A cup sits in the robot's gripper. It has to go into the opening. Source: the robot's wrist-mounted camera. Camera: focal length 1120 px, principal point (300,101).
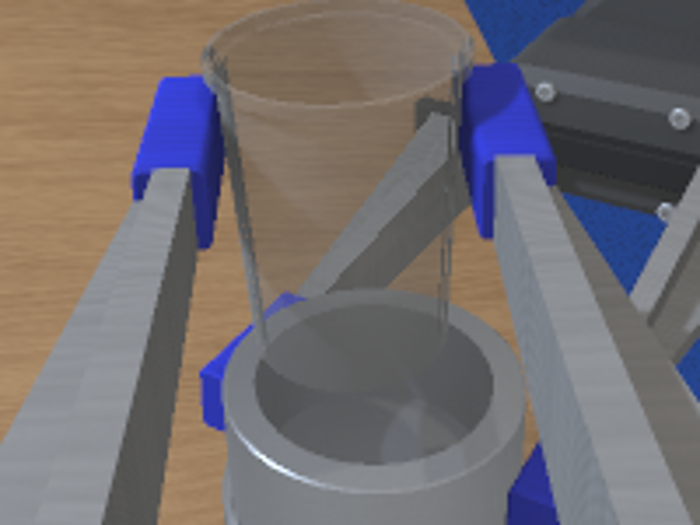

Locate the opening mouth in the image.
(373,377)
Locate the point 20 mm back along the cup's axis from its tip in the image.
(345,223)
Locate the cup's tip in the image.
(350,328)
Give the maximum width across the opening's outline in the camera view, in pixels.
239
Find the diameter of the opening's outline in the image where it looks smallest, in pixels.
159
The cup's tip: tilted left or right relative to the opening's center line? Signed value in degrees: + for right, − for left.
1
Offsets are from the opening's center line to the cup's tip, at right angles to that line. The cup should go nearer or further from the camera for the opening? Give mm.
Nearer, 4.6 mm.
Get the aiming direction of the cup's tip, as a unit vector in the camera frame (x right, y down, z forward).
[0.06, 0.90, 0.44]
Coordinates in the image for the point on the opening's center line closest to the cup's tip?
(372,346)
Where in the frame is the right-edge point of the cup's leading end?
(446,325)
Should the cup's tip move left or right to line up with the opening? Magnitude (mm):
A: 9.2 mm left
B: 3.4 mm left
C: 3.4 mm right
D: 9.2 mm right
C
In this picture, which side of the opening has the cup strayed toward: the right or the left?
It has strayed toward the left.
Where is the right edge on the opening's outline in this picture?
(492,376)
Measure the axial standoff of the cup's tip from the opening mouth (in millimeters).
6.2
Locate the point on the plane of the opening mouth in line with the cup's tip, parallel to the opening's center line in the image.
(351,358)
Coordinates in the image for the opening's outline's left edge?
(254,378)
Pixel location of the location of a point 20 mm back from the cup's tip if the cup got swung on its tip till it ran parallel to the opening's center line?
(348,223)
